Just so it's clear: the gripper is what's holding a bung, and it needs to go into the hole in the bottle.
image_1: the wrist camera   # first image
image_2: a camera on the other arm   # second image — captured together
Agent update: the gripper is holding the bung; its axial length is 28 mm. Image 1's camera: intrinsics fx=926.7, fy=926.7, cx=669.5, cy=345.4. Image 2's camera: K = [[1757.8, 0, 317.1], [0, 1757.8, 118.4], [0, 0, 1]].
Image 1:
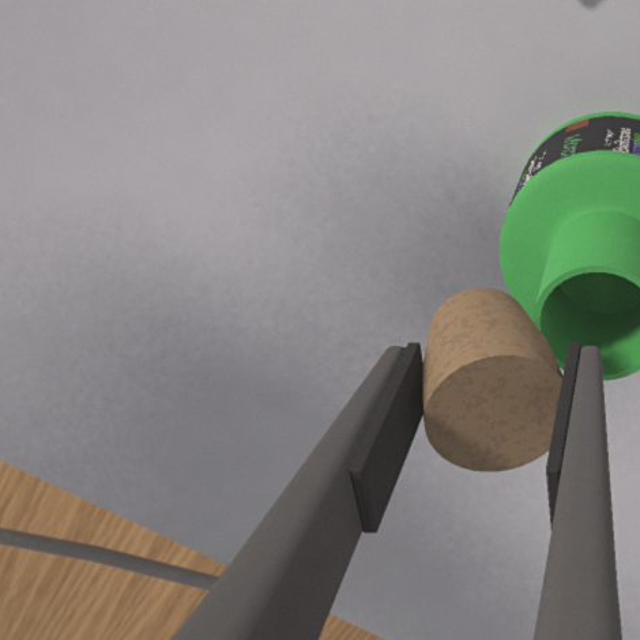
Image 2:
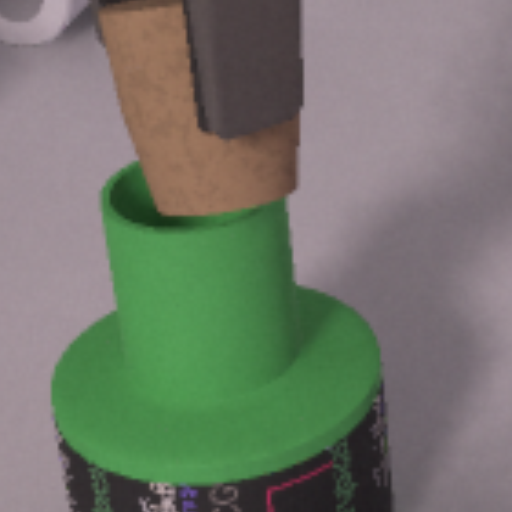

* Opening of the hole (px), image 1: (599,325)
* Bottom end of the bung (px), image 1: (479,329)
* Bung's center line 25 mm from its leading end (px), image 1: (497,404)
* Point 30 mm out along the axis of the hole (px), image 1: (588,405)
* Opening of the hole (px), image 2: (192,187)
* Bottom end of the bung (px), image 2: (227,197)
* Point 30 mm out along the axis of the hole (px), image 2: (168,5)
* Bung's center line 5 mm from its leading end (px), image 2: (221,162)
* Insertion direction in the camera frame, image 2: [0.08, 0.90, 0.44]
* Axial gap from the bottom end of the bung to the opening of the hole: 10 mm
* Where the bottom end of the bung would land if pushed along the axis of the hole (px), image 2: (235,259)
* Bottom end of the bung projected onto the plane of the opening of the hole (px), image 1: (487,306)
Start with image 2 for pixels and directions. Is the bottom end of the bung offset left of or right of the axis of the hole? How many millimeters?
Right, 5 mm
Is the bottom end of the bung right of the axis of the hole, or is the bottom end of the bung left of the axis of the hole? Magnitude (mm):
Right, 5 mm
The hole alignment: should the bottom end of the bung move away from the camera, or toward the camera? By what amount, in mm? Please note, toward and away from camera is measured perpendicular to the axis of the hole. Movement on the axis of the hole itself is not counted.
Away, 23 mm
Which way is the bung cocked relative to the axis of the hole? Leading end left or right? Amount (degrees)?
Right, 2°
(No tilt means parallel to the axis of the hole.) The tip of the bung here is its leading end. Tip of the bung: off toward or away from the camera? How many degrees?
Toward, 17°
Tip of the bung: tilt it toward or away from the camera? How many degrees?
Away, 17°
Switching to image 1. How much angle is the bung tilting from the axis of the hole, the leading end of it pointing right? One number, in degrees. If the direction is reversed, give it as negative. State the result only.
-17
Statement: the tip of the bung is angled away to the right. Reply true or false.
false
